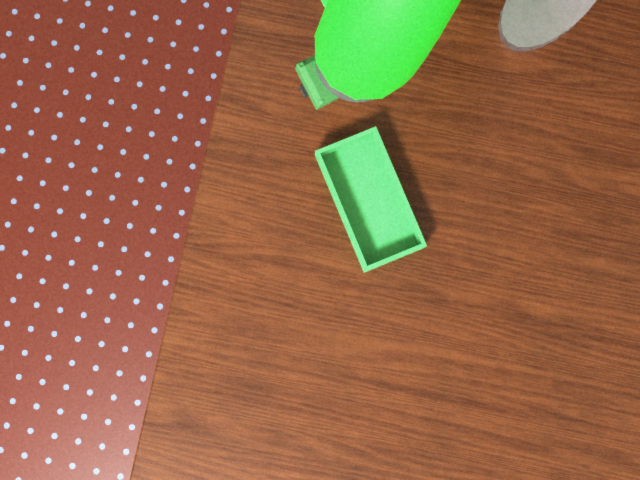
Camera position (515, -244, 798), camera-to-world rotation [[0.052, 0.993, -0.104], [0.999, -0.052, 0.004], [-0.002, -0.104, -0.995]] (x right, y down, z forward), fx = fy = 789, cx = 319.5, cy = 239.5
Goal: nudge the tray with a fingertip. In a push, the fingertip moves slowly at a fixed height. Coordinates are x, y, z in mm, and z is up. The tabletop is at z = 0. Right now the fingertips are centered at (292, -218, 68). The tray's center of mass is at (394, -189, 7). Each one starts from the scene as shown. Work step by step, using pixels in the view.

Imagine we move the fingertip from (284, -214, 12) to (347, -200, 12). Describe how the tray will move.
Center of mass: (369, 200)
Path: (339, 94) to (356, 153)
Looking along the push, its line passes 1 mm right of the center of mass.
That leaves almost no lever to turn it.
Answer: It slides along with almost no turn.

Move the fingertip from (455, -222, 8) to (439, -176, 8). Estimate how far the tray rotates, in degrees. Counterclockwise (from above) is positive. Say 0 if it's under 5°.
Center of mass: (369, 200)
Path: (339, 261) to (385, 243)
Looking along the push, its line passes 46 mm right of the center of mass.
Pushing on the right turns it counterclockwise.
Answer: 22

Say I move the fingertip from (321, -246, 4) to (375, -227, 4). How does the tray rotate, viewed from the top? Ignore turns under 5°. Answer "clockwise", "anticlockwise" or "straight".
Center of mass: (369, 200)
Path: (309, 133) to (331, 184)
Looking along the push, its line passes 29 mm right of the center of mass.
Pushing on the right turns it counterclockwise.
Answer: anticlockwise
